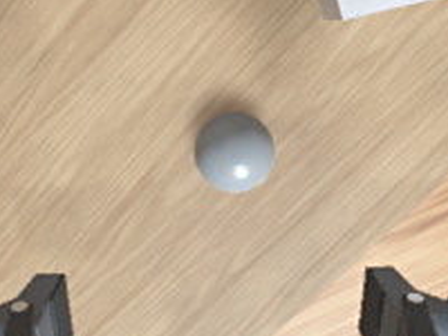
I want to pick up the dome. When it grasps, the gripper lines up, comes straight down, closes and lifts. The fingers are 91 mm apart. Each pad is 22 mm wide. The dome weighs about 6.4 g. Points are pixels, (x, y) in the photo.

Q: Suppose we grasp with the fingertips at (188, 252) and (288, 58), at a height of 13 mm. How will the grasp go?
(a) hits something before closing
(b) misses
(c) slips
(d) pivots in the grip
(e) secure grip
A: c
